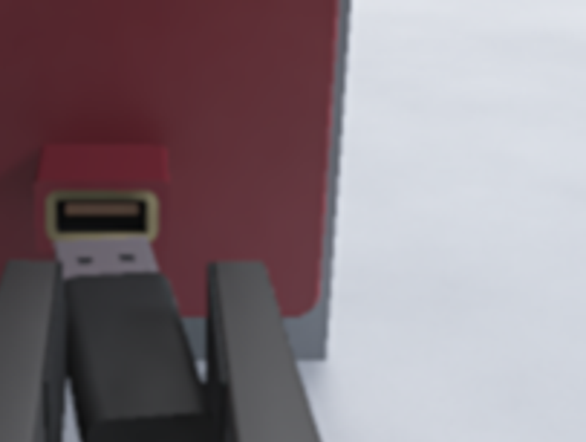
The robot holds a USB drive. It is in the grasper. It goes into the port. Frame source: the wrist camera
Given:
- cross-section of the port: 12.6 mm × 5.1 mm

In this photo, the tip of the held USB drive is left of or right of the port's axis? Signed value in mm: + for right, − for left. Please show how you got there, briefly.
Tip at (100, 253), port at (101, 217)
Gap along the axis ≈ 10.0 mm
Pushed straight in, it lands at (102, 224)
Its miss has a component of 1.0 px right
Scale that way ≈ 7.39 px/mm
Offset = 1.0 / 7.39 = 0.1 mm
So: 0.1
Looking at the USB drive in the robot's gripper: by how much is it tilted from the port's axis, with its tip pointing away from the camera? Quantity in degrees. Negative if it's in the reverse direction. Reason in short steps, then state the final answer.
If it were straight, the USB drive would be seen about 24° from end-on
It's seen about 29° from end-on
Its tail end leans 29 - 24 = 5° away from the camera, so its tip points toward the camera
So: -5
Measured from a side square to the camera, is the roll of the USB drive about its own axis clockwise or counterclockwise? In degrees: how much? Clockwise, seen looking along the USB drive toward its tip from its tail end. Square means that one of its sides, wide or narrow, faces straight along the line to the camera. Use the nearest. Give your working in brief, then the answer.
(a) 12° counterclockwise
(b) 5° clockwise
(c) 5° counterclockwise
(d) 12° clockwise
Across its tip, its midline runs from (54, 256) to (146, 250)
Square to the camera, that would run from (55, 265) to (145, 242)
So it's rolled about 12° clockwise
So: d
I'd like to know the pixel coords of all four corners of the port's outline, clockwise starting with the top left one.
(54, 199), (148, 199), (148, 234), (55, 234)
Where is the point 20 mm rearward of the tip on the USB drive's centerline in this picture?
(121, 333)
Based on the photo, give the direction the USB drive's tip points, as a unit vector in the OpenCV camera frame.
[-0.17, -0.51, 0.84]
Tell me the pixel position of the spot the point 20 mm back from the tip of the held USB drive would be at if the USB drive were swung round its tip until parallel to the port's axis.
(96, 322)
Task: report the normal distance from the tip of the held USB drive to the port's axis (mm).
1.1 mm
